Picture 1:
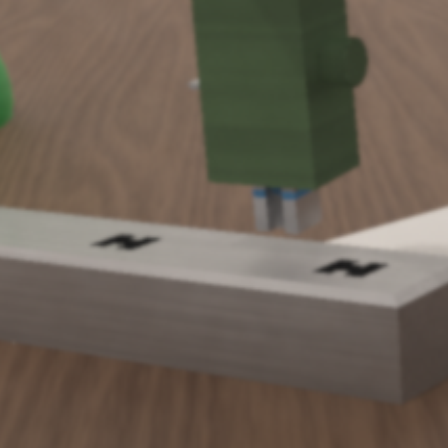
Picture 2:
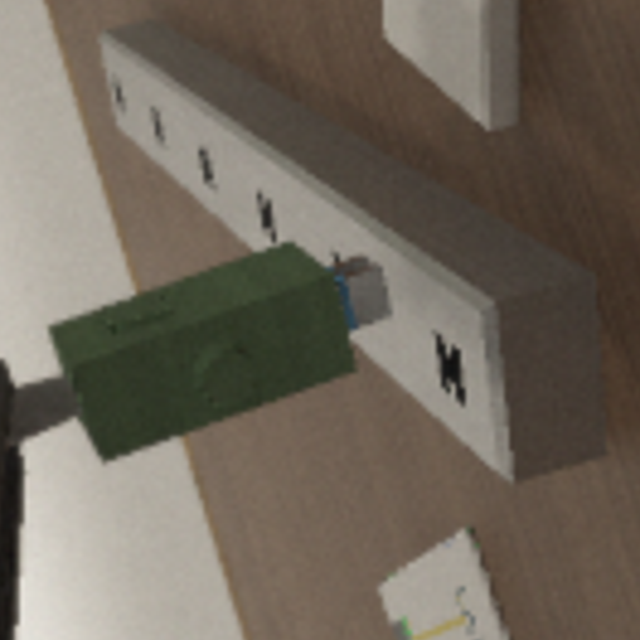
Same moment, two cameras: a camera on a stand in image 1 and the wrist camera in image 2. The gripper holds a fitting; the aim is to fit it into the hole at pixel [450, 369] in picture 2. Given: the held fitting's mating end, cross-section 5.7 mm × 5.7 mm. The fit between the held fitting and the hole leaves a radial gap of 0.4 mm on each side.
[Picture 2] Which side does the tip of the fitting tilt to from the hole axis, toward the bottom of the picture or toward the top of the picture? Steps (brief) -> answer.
Tip at (378, 284)
30 mm back along its center line: (112, 380)
If it were straight, that would be at (106, 359)
The difference has a component of 21.2 px toward the bottom of the picture
At about 9.76 px/mm, that's 21.2 / 9.76 = 2.2 mm
Its rear end leans asin(2.2 / 30) = 4° that way, so its tip points toward the top of the picture
Answer: Up

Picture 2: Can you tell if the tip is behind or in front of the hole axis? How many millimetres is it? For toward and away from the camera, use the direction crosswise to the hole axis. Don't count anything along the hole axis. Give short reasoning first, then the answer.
Picture 2: tip at (378, 284), hole at (450, 369)
Picture 1: tip at (289, 225), hole at (351, 268)
Let g be the gap along the axis, d the offset away from picture 2's camera, and s the offset downward in picture 2
s ≈ -10.4 mm
In picture 2 it looks 4.8 mm out along the axis: 0.95 g + 0.32 d + 0.01 s = 4.8
In picture 1 it looks -7.0 mm across the axis (right is positive): -0.99 d - 0.13 s = -7.0
Solving: g = 2.3 mm, d = 8.4 mm
Answer: 8.4 mm behind

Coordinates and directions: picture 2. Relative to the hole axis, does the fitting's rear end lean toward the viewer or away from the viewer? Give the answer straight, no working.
Away

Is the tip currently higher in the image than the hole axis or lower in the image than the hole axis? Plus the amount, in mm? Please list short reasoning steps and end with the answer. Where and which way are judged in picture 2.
Tip at (378, 284), hole at (450, 369)
Gap along the axis ≈ 2.3 mm
Pushed straight in, it lands at (399, 278)
Its miss has a component of 101.1 px toward the top of the picture
Scale that way ≈ 9.7 px/mm
Offset = 101.1 / 9.7 = 10.4 mm
Answer: 10.4 mm higher
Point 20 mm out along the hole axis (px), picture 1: (343, 88)
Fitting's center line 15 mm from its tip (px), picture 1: (277, 100)
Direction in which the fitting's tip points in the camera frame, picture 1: [0.09, 0.99, 0.05]
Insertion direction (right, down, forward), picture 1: [0.04, 1.00, -0.01]
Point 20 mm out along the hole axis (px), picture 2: (263, 422)
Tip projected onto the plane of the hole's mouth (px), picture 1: (290, 245)
